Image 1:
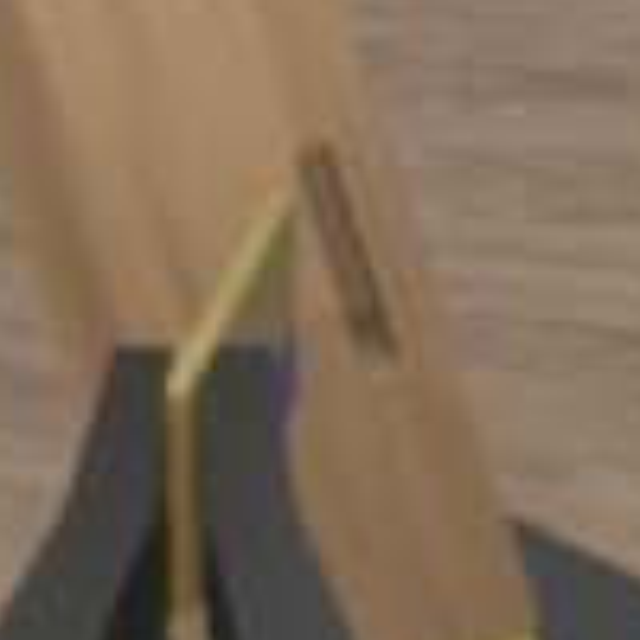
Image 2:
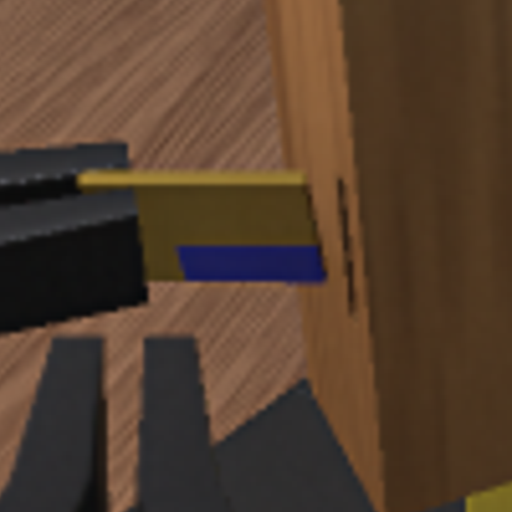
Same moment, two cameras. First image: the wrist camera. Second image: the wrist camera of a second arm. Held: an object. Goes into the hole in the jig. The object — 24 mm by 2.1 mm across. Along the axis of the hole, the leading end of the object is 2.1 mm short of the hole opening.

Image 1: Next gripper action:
Tilt the object's back end 26° right, pivoting on its leading end. Turn it 17° counterclockwise, as seen from its back end. Shift the object 6.8 mm right. Then push it straight in.
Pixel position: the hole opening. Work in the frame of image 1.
(348, 263)
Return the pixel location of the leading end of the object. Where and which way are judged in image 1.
(285, 297)
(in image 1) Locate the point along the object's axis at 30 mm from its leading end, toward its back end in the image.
(187, 492)
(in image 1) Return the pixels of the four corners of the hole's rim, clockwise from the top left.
(292, 155), (328, 142), (401, 366), (367, 378)
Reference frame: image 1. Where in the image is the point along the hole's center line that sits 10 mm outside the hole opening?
(368, 309)
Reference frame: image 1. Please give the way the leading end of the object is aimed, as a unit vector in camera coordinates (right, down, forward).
[0.27, -0.45, 0.85]
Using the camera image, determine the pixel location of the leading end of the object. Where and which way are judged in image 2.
(316, 229)
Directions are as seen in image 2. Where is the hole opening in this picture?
(346, 251)
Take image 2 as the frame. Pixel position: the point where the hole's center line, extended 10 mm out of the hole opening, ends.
(278, 271)
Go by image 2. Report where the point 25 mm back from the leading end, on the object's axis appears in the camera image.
(144, 228)
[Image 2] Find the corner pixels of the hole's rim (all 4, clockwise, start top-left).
(335, 170), (344, 184), (358, 329), (349, 314)
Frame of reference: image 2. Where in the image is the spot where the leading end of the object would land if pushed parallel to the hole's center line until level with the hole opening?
(330, 225)
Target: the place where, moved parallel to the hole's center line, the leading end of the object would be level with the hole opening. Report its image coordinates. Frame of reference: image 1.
(282, 287)
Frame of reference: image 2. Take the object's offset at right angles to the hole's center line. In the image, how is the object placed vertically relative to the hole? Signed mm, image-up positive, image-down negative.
+4.2 mm
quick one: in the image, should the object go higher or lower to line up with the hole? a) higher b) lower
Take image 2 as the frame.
b
